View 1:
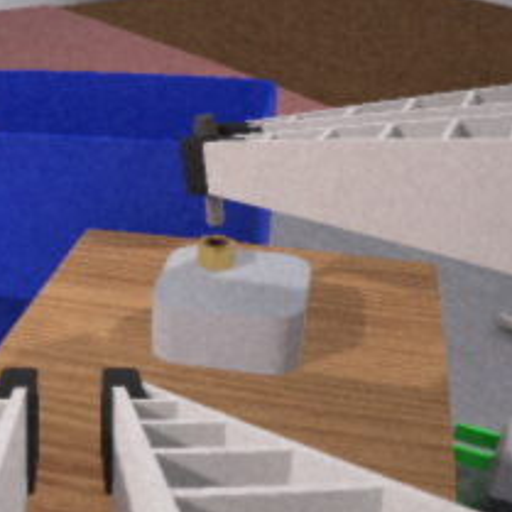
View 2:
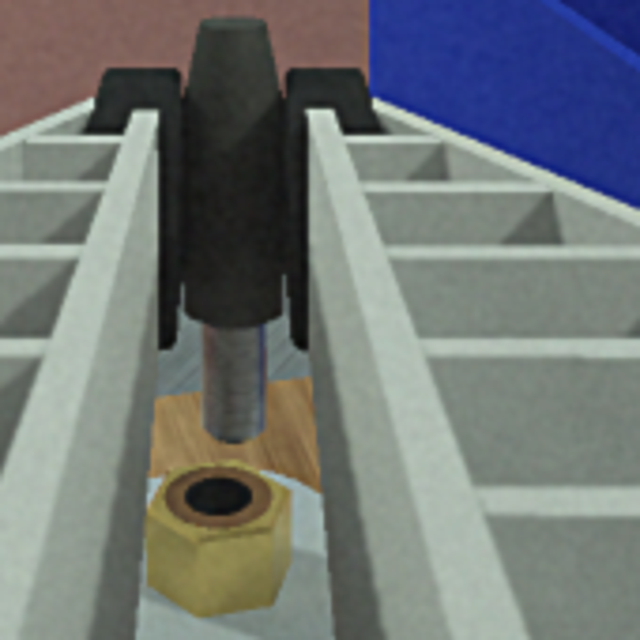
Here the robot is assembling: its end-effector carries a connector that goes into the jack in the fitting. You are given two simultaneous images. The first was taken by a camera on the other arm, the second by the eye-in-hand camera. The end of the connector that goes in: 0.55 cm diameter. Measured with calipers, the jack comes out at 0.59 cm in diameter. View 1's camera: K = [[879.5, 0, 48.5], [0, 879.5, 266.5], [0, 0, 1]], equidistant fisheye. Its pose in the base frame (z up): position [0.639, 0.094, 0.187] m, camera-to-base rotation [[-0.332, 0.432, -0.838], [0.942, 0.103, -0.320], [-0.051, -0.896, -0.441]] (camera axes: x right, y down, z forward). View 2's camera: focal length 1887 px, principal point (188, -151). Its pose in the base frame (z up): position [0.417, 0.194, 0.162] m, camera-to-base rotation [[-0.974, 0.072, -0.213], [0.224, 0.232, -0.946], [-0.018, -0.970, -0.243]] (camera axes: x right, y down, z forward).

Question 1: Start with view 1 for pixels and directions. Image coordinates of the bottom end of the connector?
(216, 224)
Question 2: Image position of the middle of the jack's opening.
(216, 242)
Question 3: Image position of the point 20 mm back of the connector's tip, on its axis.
(209, 164)
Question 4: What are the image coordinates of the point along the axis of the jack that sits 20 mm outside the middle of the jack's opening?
(217, 183)
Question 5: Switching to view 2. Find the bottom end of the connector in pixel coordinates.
(234, 434)
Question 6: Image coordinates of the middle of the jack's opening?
(218, 496)
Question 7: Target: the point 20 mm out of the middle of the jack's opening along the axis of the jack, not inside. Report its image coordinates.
(214, 282)
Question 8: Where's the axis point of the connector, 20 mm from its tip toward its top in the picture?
(233, 205)
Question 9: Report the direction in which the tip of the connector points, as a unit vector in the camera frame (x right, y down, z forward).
[0.01, 1.00, 0.10]
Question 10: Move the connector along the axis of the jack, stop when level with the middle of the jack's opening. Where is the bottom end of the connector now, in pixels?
(235, 491)
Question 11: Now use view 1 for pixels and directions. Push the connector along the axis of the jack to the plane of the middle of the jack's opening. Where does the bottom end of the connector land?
(215, 240)
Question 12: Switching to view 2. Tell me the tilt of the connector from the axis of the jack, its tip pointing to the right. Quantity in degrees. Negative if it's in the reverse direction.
-1
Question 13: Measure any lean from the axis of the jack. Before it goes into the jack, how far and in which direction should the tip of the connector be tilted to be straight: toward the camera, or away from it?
8° away from the camera
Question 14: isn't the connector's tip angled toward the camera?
yes
